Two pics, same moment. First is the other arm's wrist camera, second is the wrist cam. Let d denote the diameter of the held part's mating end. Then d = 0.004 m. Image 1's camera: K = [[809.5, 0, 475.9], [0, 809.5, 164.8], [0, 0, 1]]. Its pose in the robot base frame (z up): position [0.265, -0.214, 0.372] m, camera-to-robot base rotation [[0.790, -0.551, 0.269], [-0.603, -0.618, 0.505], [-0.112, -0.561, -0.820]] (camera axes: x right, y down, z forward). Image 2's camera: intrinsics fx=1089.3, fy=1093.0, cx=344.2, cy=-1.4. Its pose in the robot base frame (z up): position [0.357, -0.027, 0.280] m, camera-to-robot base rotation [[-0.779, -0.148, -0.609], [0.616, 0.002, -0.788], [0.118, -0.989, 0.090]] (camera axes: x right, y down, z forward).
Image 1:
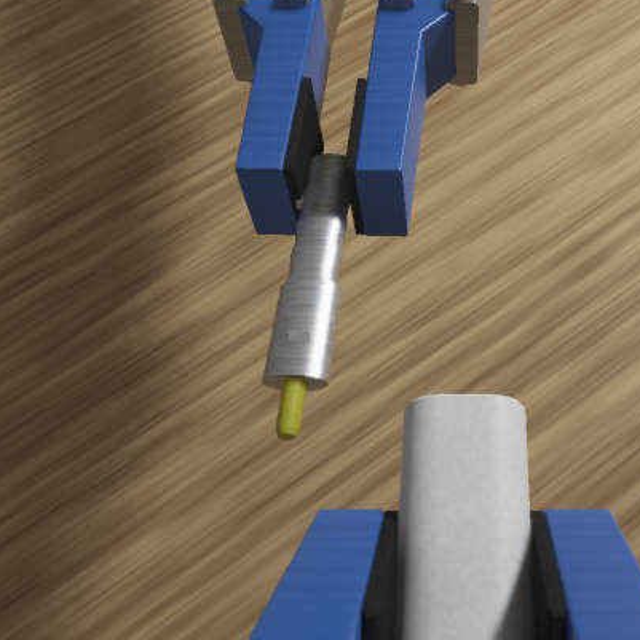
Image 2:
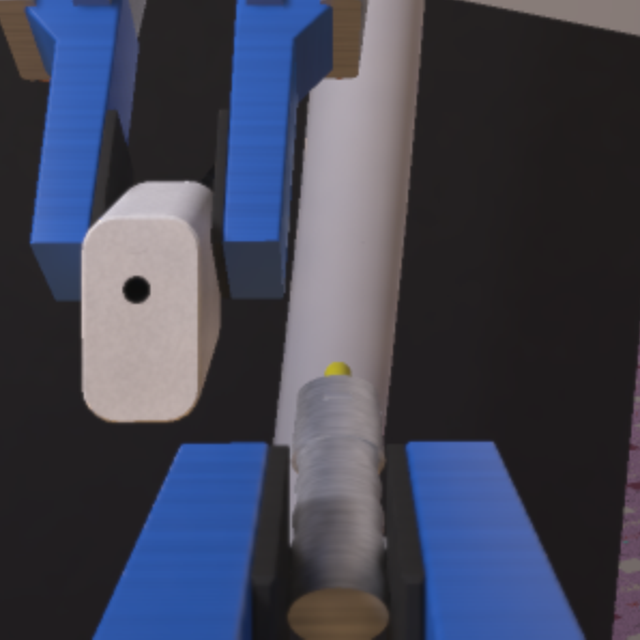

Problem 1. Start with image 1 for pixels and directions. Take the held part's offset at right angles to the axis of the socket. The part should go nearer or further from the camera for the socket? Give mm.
Nearer, 15.2 mm.

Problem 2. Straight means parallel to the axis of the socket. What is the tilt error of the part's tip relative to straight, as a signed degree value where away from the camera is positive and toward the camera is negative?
-1.9°

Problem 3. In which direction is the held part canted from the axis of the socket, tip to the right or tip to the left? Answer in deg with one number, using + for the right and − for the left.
-1.1
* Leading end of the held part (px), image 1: (286, 436)
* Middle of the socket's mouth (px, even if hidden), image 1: (468, 423)
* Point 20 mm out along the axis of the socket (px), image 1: (468, 307)
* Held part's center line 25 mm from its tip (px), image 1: (308, 305)
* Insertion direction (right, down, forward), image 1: [0.01, 0.77, -0.63]
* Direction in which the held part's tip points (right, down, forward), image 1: [-0.01, 0.75, -0.66]
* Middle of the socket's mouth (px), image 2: (136, 289)
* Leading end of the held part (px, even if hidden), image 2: (338, 372)
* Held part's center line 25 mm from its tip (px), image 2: (338, 446)
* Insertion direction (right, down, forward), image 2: [-0.02, 0.00, 1.00]
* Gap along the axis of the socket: 2.4 mm
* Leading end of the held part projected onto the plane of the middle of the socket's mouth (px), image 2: (337, 366)
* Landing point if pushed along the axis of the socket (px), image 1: (284, 451)

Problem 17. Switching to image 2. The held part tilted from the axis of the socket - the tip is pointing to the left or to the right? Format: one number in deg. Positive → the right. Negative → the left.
0.4

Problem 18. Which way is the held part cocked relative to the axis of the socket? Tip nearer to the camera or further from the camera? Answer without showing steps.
Nearer

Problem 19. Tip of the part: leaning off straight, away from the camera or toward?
Toward
